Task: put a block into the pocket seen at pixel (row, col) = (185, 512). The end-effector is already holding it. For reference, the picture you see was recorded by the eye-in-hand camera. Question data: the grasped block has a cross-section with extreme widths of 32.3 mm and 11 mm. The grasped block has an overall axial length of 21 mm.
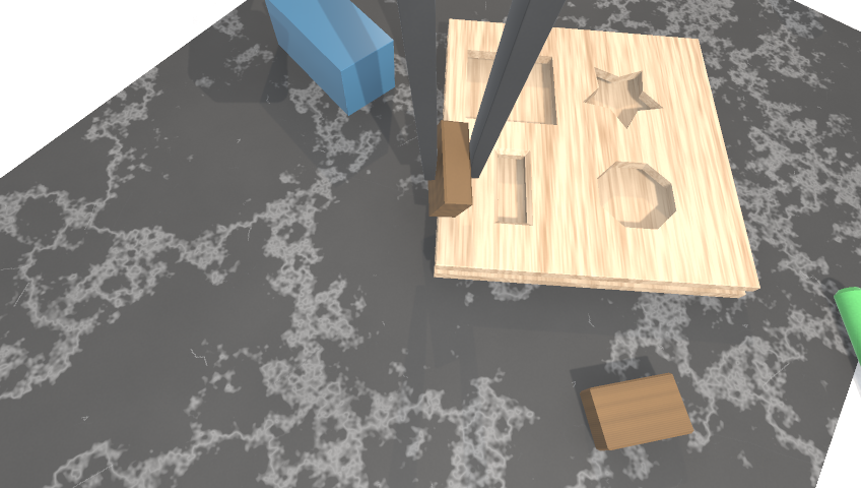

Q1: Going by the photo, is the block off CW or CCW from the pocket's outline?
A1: It's off 8° CCW.

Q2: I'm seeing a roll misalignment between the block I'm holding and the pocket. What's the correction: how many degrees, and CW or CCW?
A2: 8° CW

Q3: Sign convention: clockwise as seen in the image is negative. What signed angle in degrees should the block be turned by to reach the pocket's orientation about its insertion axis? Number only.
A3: -8

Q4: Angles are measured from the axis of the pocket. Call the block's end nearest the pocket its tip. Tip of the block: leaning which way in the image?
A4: Left

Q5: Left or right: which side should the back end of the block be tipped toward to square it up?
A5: Left

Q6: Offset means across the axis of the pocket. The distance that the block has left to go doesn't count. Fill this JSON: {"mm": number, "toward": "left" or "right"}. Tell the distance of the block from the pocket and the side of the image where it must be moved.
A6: {"mm": 30.1, "toward": "right"}

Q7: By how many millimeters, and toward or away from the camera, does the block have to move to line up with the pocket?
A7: 9.2 mm away from the camera.

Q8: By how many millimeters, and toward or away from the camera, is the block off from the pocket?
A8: 9.2 mm toward the camera.

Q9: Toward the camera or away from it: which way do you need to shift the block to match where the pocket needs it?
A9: Away

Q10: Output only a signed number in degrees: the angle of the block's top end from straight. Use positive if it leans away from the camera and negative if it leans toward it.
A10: -9

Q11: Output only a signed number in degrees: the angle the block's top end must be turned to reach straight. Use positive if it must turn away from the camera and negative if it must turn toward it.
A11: 9
